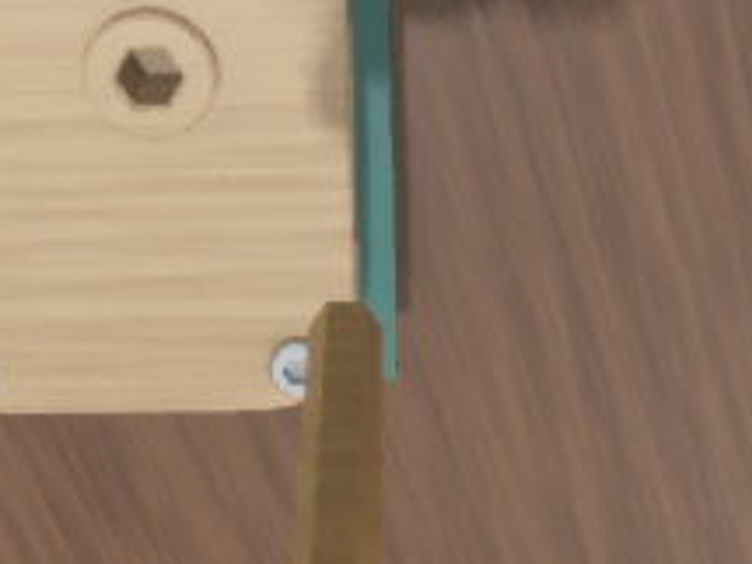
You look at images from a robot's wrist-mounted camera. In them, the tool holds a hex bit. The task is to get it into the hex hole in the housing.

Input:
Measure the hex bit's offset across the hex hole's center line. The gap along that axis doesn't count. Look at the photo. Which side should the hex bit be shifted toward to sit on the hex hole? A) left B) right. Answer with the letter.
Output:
A

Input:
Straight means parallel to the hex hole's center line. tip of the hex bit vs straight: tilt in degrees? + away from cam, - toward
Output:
-2°

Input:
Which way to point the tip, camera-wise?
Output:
Away from the camera.

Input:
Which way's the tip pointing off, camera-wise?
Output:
Toward the camera.

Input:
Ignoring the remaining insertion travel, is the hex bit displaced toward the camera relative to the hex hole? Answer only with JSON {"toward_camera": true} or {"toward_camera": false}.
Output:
{"toward_camera": false}

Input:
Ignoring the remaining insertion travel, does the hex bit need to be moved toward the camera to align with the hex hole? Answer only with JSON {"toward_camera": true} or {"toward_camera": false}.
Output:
{"toward_camera": true}
